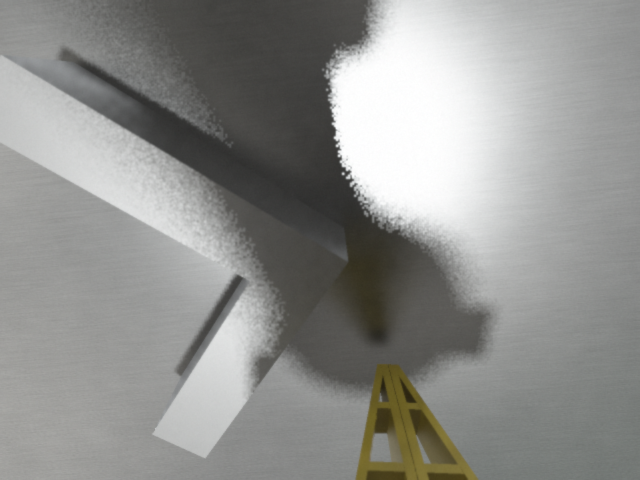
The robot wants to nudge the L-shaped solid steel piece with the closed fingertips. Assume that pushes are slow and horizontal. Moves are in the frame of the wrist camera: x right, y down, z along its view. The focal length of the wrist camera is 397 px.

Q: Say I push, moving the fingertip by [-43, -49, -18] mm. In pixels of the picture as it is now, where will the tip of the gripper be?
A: [270, 250]

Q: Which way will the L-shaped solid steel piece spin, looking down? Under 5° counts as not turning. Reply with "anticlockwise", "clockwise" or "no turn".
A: anticlockwise
